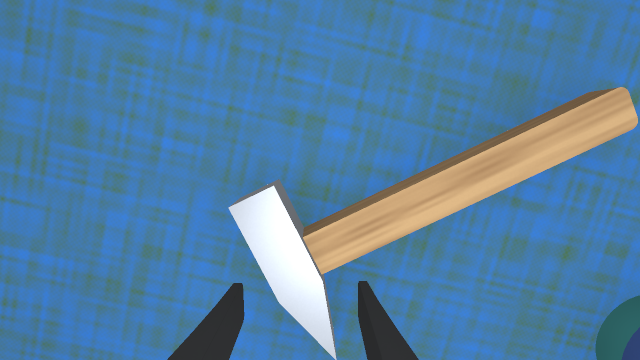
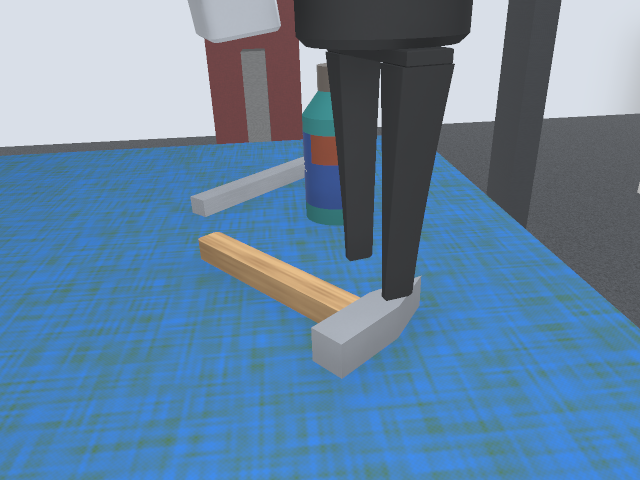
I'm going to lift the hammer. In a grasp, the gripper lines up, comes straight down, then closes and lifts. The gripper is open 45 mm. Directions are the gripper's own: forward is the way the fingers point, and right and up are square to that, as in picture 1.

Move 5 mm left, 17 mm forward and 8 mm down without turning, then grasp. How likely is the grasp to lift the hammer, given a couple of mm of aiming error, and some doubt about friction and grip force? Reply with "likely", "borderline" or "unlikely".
borderline

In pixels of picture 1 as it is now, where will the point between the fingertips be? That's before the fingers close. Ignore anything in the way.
[292, 297]

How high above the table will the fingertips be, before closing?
20 mm

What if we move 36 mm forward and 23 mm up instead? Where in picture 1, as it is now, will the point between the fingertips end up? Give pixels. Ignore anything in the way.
[303, 220]

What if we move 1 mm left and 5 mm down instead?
[298, 311]

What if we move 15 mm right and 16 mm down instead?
[340, 337]

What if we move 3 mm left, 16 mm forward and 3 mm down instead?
[294, 289]
